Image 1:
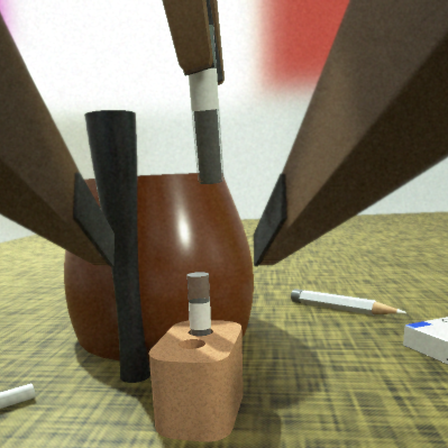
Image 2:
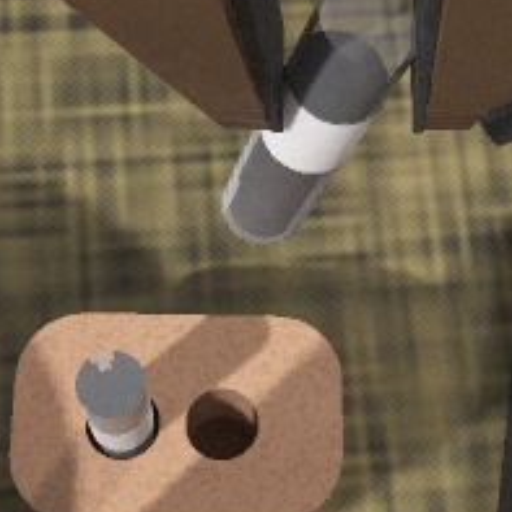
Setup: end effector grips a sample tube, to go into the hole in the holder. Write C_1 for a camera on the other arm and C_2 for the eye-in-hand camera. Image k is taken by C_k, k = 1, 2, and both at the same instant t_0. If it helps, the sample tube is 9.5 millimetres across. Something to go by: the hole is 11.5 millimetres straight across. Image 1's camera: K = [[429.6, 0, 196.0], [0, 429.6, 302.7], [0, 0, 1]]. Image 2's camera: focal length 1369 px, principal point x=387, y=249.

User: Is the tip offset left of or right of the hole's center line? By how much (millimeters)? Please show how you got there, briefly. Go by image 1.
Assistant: Tip at x=211, y=182, hole at x=191, y=343
Gap along the axis ≈ 64.9 mm
Pushed straight in, it lands at x=217, y=348
Its miss has a component of 25.5 px right
Scale that way ≈ 2.43 px/mm
Offset = 25.5 / 2.43 = 10.5 mm
So: right, 10.5 mm
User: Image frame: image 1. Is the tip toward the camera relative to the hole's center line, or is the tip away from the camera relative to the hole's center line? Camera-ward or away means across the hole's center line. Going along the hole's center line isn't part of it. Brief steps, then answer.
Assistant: Tip at x=211, y=182, hole at x=191, y=343
Gap along the axis ≈ 64.9 mm
Pushed straight in, it lands at x=217, y=348
Its miss has a component of 5.9 px toward the camera
Scale that way ≈ 0.89 px/mm
Offset = 5.9 / 0.89 = 6.6 mm
So: toward
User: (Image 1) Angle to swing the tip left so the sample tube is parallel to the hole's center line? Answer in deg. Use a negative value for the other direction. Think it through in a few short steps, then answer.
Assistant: Tip at x=211, y=182
30 mm back along its center line: x=203, y=90
If it were straight, that would be at x=207, y=92
The difference has a component of 4.2 px left
At about 2.94 px/mm, that's 4.2 / 2.94 = 1.4 mm
Its top leans asin(1.4 / 30) = 3° that way, so its tip points right
So: 3
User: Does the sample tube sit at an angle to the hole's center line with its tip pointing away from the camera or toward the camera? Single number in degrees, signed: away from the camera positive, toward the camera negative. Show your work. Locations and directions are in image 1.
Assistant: If it were straight, the sample tube would be seen about 90° from end-on
It's seen about 81° from end-on
Its top leans 90 - 81 = 9° toward the camera, so its tip points away from the camera
So: 9
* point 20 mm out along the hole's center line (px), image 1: x=189, y=297
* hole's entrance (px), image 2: x=222, y=424
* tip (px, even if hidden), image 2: x=260, y=209
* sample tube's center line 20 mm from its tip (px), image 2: x=299, y=143
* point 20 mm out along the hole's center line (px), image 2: x=222, y=395
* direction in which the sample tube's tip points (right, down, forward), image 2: [-0.28, 0.31, 0.91]
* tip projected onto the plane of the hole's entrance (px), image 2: x=247, y=351
